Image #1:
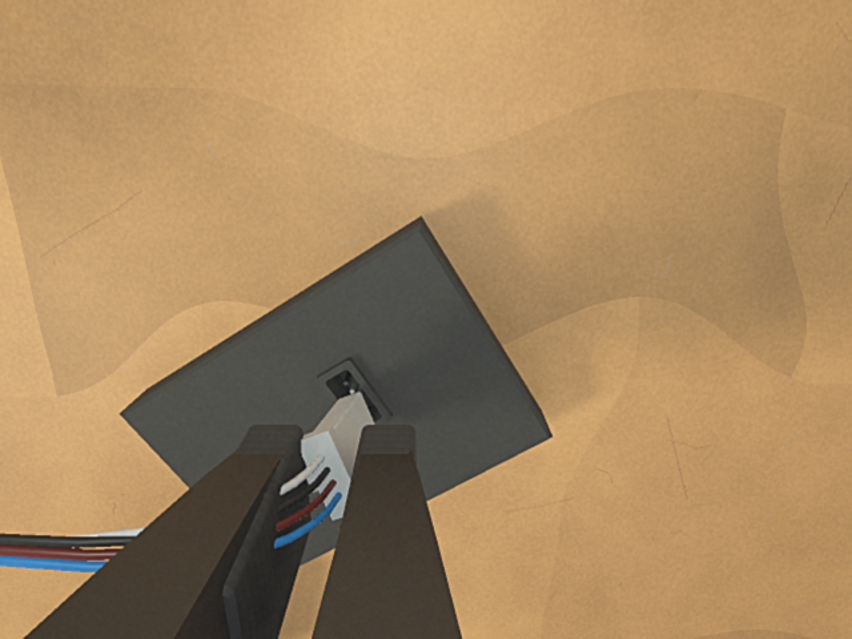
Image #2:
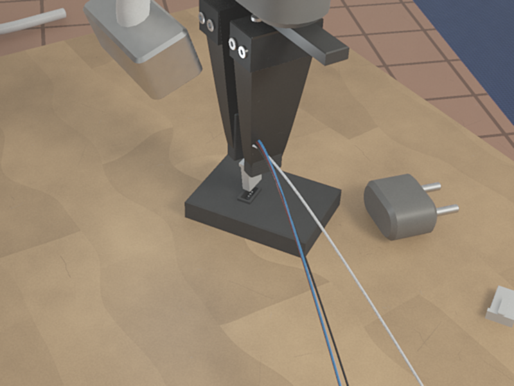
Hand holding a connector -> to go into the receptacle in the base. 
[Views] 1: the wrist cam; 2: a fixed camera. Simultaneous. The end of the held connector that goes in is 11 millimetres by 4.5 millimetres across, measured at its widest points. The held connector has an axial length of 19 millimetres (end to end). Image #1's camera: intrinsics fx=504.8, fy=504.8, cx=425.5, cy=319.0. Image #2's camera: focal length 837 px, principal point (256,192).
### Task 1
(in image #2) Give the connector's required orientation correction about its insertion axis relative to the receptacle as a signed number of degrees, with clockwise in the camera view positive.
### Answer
-9°

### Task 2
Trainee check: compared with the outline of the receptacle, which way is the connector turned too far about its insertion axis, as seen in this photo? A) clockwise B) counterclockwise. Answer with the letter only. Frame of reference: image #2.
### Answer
A

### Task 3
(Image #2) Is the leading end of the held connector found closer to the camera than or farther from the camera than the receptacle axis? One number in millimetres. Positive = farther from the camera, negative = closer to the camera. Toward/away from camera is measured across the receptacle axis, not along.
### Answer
2.8

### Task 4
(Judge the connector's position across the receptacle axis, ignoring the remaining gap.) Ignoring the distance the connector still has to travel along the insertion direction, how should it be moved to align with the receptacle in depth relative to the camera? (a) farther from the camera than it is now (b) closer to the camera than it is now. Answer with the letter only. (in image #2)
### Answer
b

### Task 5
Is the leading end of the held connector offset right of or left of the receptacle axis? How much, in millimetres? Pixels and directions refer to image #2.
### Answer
1.2 mm right

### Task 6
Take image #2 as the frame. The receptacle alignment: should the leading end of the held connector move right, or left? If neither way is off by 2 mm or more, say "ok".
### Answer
ok

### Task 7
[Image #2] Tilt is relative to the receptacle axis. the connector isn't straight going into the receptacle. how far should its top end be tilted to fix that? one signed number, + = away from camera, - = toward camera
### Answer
+10°

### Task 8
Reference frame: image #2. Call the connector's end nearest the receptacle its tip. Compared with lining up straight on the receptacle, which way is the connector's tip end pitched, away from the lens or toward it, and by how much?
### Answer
Away from the lens, 10°

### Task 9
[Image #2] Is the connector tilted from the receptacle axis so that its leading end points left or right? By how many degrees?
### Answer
4 degrees right

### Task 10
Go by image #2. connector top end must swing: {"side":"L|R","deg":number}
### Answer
{"side":"R","deg":4}

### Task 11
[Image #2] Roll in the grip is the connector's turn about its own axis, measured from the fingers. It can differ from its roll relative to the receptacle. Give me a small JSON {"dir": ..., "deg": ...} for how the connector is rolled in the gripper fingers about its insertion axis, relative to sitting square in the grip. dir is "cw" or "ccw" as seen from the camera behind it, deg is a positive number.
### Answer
{"dir": "ccw", "deg": 22}

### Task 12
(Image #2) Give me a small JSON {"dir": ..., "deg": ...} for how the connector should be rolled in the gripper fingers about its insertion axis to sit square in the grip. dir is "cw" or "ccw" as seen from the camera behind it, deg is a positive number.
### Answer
{"dir": "cw", "deg": 22}

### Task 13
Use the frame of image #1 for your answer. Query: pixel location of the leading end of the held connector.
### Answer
(361,423)

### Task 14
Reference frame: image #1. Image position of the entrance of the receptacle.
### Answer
(354,399)

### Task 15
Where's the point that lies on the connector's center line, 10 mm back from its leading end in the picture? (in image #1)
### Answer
(347,447)

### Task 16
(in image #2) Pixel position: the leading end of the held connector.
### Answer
(252,183)

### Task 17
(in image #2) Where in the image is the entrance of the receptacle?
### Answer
(249,192)

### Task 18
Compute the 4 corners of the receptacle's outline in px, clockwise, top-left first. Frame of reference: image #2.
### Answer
(250,185), (258,187), (249,200), (240,197)

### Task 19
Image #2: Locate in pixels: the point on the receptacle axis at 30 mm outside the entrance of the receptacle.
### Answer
(251,144)

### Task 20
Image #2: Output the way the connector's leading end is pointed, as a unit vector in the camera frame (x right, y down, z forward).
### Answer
[0.04, 0.66, 0.75]

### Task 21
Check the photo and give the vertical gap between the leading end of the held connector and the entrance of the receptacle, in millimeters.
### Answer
3.7

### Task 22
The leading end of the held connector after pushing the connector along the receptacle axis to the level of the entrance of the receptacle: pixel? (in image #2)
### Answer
(252,189)

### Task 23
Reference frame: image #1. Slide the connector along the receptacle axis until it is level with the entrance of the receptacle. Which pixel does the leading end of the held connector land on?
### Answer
(363,412)

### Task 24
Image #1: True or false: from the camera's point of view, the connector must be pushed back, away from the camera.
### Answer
False

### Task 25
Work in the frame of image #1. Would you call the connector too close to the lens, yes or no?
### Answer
No
